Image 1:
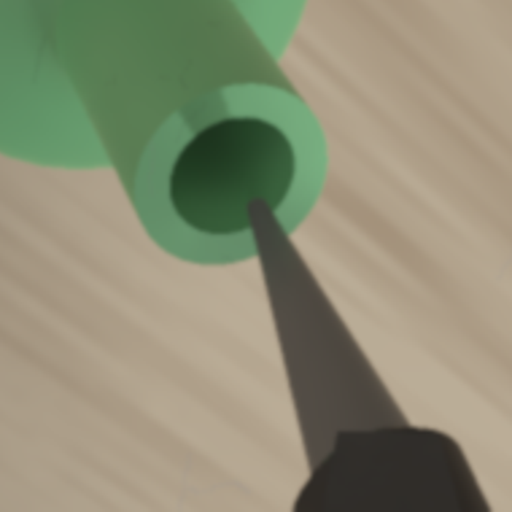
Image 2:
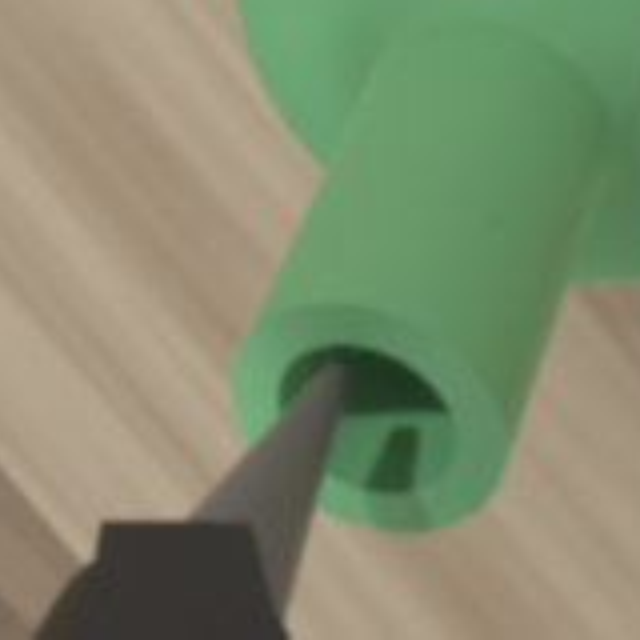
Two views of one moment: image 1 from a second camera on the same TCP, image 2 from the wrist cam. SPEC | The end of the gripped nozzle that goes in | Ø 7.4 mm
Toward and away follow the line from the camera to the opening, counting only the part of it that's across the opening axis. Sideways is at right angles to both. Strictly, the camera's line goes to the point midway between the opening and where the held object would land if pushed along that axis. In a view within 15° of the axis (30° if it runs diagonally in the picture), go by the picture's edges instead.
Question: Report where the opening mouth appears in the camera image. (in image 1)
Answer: (233, 176)

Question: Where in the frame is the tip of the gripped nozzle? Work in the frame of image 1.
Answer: (256, 205)

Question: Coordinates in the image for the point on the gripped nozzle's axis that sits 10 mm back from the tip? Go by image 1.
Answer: (300, 309)

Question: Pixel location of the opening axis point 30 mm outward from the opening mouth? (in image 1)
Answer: (393, 442)

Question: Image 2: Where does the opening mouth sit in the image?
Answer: (365, 420)

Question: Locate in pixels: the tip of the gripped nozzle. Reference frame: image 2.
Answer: (335, 376)

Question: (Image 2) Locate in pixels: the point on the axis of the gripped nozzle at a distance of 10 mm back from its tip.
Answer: (277, 481)

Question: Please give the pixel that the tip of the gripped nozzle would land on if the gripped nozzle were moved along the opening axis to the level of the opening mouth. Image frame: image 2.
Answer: (336, 372)

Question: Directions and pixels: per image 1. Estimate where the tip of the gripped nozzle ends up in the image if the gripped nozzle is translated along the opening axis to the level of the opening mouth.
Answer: (255, 203)

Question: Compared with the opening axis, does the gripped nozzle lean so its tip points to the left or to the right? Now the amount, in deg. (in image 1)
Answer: right, 6°

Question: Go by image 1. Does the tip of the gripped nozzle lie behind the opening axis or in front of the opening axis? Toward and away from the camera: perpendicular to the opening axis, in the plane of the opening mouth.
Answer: behind

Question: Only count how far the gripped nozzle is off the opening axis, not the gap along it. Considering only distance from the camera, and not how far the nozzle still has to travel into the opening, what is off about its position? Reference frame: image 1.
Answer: It is too far from the camera

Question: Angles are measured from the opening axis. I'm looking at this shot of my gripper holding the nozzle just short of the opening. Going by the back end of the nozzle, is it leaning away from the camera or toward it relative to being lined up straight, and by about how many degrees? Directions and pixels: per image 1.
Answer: Away from the camera, 11°

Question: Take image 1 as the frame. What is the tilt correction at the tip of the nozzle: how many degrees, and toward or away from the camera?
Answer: 11° away from the camera
